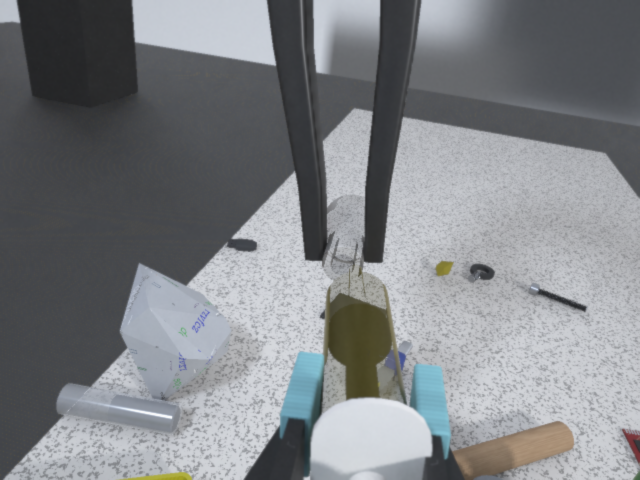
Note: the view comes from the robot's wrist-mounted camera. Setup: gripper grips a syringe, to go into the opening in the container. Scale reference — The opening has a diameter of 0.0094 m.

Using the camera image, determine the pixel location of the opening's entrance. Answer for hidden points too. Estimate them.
(342, 265)

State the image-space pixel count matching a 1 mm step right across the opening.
2.6

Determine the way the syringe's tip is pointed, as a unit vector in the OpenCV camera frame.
[0.04, -0.39, 0.92]

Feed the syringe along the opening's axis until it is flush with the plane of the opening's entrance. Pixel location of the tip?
(356, 266)

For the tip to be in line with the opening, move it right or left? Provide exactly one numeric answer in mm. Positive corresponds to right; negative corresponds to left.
-5.2

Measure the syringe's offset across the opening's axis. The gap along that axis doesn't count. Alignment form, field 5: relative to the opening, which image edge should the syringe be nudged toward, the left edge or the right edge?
Left edge

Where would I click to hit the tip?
(355, 269)

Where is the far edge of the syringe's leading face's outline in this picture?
(354, 275)

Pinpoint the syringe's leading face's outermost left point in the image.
(349, 269)
